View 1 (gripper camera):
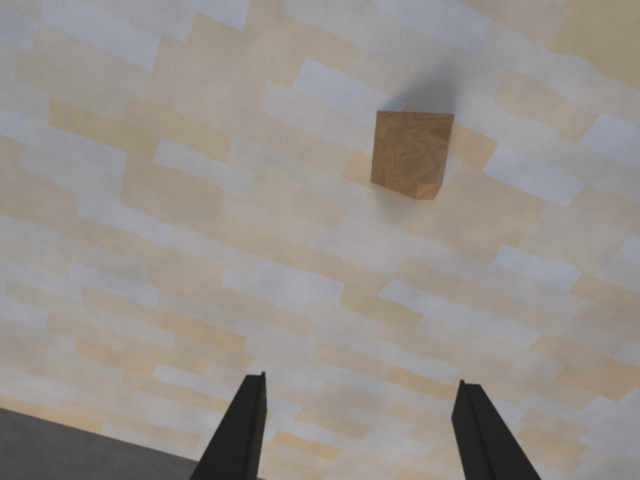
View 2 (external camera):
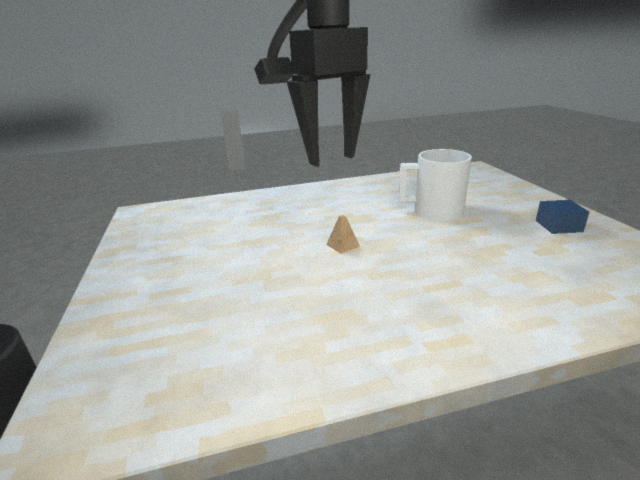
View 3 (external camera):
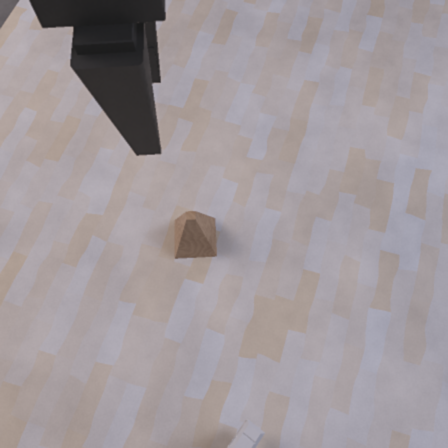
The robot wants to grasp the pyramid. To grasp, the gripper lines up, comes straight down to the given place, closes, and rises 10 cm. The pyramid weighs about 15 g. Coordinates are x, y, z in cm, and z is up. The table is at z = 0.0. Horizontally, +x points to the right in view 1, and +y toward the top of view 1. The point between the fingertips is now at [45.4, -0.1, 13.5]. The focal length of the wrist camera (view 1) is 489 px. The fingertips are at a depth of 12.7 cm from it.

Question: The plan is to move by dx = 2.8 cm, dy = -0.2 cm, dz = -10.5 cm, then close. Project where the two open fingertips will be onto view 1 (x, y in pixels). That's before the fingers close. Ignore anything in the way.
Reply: [359, 211] and [469, 215]

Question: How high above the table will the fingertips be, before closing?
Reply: 3.0 cm

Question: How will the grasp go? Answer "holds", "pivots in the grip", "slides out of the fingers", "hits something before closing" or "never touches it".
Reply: never touches it
